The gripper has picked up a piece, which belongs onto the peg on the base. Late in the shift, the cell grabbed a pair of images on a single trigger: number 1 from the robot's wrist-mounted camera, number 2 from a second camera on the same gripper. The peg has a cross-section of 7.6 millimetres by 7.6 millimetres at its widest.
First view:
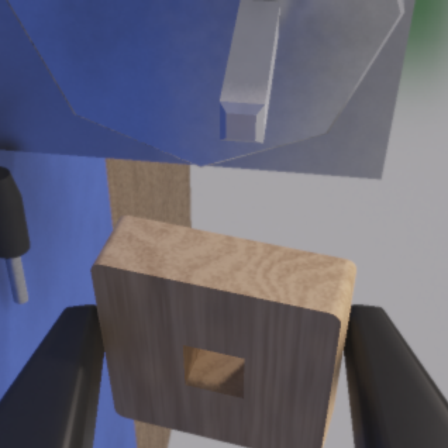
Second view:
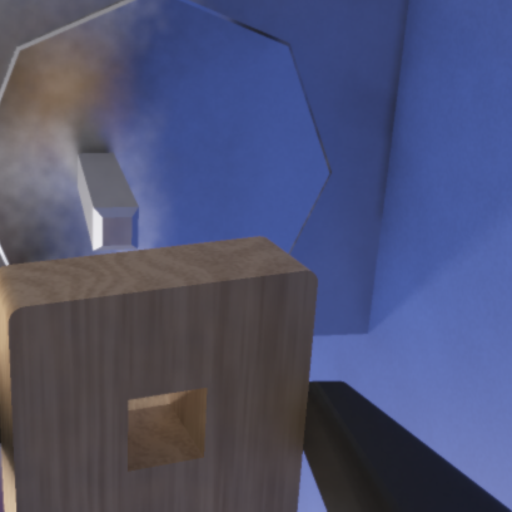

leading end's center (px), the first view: (234, 320)
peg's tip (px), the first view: (241, 127)
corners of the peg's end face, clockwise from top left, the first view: (226, 113), (256, 115), (255, 140), (226, 138)
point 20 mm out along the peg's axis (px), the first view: (227, 204)
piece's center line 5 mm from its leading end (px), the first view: (223, 347)
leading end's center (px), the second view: (135, 377)
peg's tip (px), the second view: (116, 231)
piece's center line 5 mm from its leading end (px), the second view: (151, 403)
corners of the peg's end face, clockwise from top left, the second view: (102, 217), (132, 216), (131, 244), (101, 245)
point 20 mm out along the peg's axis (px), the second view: (135, 283)
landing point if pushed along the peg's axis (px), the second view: (95, 231)
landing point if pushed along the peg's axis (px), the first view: (262, 129)

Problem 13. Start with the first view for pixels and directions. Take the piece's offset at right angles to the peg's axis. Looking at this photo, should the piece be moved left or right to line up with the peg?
It should be moved left.

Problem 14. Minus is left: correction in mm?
-3.5 mm

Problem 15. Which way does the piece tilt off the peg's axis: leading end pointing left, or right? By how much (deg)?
10° right

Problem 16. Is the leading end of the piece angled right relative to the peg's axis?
yes

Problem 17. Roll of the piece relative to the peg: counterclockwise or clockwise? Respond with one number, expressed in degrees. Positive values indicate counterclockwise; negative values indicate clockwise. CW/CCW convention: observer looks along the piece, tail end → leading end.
1
